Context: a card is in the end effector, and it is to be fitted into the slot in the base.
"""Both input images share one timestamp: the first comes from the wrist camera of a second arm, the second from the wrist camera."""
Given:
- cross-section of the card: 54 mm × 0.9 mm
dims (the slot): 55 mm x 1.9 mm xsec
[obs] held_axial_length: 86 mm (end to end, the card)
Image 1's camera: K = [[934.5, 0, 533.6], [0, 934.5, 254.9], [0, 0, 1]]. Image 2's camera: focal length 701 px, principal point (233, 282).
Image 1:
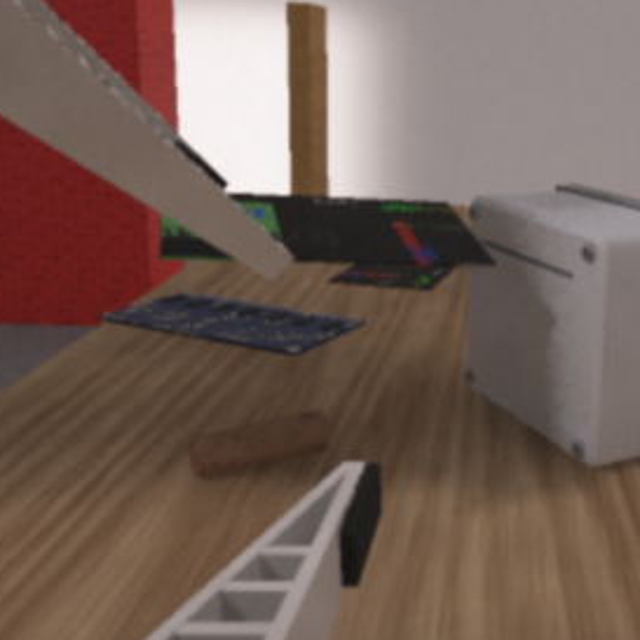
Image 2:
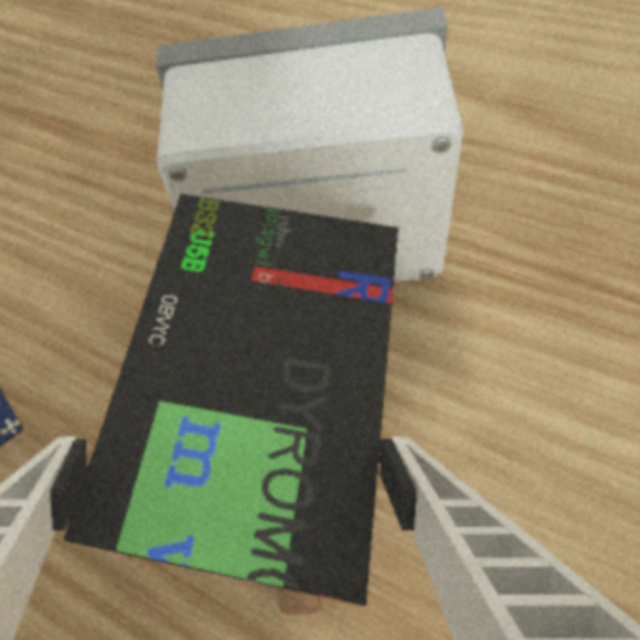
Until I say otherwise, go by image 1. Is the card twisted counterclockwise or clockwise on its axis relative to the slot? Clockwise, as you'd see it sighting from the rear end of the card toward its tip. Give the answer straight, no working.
clockwise
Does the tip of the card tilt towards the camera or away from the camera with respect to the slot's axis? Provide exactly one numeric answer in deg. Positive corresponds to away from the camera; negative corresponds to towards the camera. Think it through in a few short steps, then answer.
If it were straight, the card would be seen about 63° from end-on
It's seen about 73° from end-on
Its rear end leans 73 - 63 = 10° away from the camera, so its tip points towards the camera
So: -10
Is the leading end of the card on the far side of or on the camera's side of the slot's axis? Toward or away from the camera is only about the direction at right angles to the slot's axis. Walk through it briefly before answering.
Image 1: tip at (470, 231), slot at (523, 257)
Image 2: tip at (287, 210), slot at (301, 181)
Let g be the gap along the axis, d the offset away from image 1's camera, and s the offset downward in image 1
s ≈ -9.2 mm
In image 1 it looks 15.0 mm out along the axis: 0.86 g + 0.5 d + 0.01 s = 15.0
In image 2 it looks -3.9 mm across the axis (right is positive): -0.96 d + 0.27 s = -3.9
Solving: g = 16.7 mm, d = 1.5 mm
So: far side
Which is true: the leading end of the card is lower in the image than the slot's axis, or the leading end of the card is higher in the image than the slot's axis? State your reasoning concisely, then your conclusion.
Tip at (470, 231), slot at (523, 257)
Gap along the axis ≈ 16.7 mm
Pushed straight in, it lands at (518, 228)
Its miss has a component of 30.0 px up in the image
Scale that way ≈ 3.25 px/mm
Offset = 30.0 / 3.25 = 9.2 mm
So: higher
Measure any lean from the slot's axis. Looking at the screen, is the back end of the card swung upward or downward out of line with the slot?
upward
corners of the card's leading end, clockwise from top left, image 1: (448, 203), (495, 261), (495, 264), (448, 205)
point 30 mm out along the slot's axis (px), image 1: (434, 266)
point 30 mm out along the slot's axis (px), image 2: (307, 273)
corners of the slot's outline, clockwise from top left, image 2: (202, 189), (405, 168), (404, 173), (203, 194)
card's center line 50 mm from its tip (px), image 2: (249, 390)
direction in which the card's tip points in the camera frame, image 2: [0.20, -0.79, 0.58]
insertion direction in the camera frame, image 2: [0.01, -0.83, 0.56]
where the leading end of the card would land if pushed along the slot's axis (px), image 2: (285, 160)
